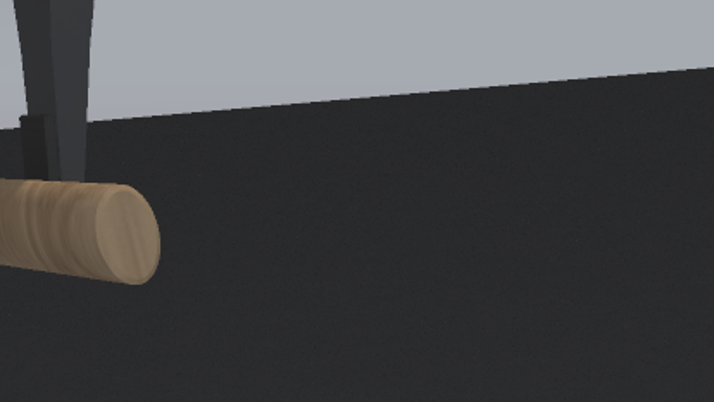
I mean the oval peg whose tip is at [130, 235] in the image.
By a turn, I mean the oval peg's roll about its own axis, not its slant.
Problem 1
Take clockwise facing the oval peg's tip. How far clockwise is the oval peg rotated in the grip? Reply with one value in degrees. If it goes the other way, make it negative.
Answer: -10.0
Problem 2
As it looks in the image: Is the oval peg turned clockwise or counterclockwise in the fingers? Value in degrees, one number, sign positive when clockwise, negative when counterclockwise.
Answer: -10.0
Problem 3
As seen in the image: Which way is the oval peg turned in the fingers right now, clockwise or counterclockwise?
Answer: counterclockwise
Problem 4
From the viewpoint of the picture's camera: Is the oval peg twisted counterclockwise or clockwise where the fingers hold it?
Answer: counterclockwise
